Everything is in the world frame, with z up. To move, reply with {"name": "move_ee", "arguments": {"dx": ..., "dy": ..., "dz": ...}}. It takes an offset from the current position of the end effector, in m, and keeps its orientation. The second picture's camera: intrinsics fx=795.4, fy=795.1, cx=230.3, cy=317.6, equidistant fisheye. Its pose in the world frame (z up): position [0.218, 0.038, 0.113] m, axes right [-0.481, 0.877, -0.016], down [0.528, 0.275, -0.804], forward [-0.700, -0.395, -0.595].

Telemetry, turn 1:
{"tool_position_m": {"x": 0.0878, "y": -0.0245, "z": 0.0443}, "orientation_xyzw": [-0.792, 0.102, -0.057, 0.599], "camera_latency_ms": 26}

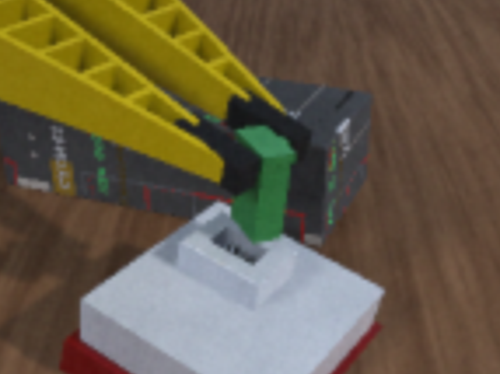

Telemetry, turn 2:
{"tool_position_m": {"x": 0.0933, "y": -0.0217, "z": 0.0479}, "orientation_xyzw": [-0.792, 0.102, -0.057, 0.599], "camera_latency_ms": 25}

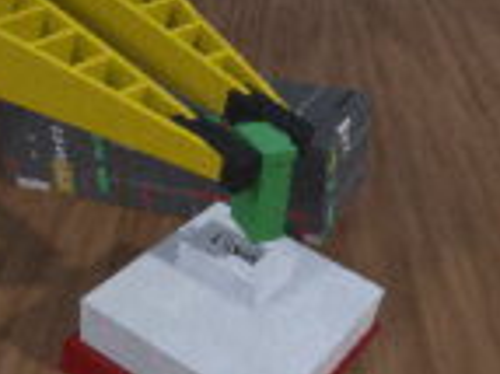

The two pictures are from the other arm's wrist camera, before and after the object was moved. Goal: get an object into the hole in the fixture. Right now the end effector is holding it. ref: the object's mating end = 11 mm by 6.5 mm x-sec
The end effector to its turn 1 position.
{"name": "move_ee", "arguments": {"dx": -0.0055, "dy": -0.0028, "dz": -0.0036}}
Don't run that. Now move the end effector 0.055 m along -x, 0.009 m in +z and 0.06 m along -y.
{"name": "move_ee", "arguments": {"dx": -0.0550, "dy": -0.0600, "dz": 0.0090}}
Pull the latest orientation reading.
[-0.792, 0.102, -0.057, 0.599]
